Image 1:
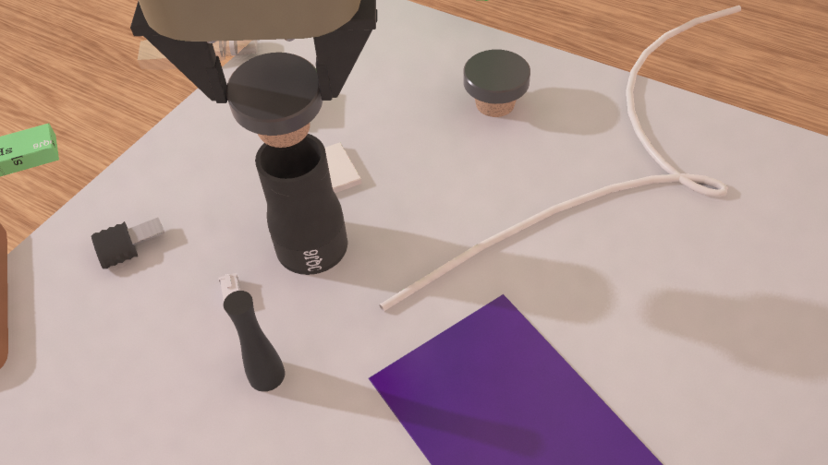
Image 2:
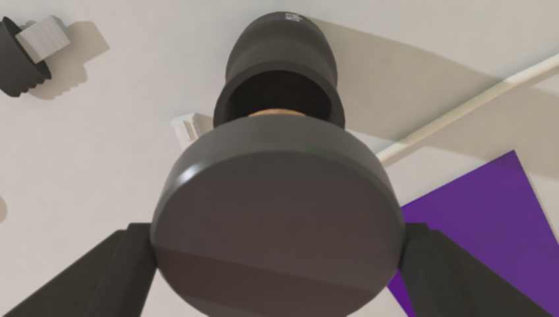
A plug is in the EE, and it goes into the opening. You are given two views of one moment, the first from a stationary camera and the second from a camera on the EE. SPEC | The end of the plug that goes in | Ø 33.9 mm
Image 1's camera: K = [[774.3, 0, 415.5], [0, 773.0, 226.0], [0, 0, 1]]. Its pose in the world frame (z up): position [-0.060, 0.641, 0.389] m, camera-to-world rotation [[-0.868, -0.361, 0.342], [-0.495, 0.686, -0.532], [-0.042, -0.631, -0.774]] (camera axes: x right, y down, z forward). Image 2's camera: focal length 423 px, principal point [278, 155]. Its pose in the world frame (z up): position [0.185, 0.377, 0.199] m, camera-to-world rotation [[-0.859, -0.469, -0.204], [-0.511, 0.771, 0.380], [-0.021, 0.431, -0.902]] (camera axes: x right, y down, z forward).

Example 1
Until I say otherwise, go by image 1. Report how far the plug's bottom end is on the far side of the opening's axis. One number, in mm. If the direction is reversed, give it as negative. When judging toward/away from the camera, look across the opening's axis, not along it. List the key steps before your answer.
Image 1: leading end at [283, 126], opening at [290, 156]
Image 2: leading end at [277, 160], opening at [278, 126]
Let g be the gap along the axis, d the offset away from image 1's camera, and s the offset to the right in image 1
s ≈ 0.1 mm
In image 1 it looks 16.1 mm out along the axis: 0.72 g + 0.7 d = 16.1
In image 2 it looks 8.4 mm out along the axis: 0.37 g - 0.89 d - 0.27 s = 8.4
Solving: g = 22.5 mm, d = -0.1 mm
Answer: -0.1
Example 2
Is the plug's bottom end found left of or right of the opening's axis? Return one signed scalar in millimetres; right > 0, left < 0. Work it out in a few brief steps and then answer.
Leading end at [283, 126], opening at [290, 156]
Gap along the axis ≈ 22.6 mm
Pushed straight in, it lands at [290, 156]
Its miss has a component of 0.1 px right
Scale that way ≈ 1.81 px/mm
Offset = 0.1 / 1.81 = 0.1 mm
Answer: 0.1
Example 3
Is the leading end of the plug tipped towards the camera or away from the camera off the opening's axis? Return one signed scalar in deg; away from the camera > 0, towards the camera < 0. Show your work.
Leading end at [283, 126]
30 mm back along its center line: [274, 88]
If it were straight, that would be at [273, 83]
The difference has a component of 4.5 px towards the camera
At about 1.28 px/mm, that's 4.5 / 1.28 = 3.5 mm
Its back end leans asin(3.5 / 30) = 7° that way, so its leading end points away from the camera
Answer: 7
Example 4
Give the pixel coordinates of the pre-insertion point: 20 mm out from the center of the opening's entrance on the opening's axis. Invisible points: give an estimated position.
[284, 130]
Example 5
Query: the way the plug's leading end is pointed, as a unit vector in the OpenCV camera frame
[0.01, 0.54, 0.84]
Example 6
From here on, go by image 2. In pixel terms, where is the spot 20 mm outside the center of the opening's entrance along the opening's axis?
[277, 155]
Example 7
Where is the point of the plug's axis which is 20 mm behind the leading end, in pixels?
[277, 212]
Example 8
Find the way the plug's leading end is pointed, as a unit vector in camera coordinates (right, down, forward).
[0.00, -0.53, 0.85]
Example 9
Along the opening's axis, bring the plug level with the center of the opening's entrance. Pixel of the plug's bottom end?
[279, 126]
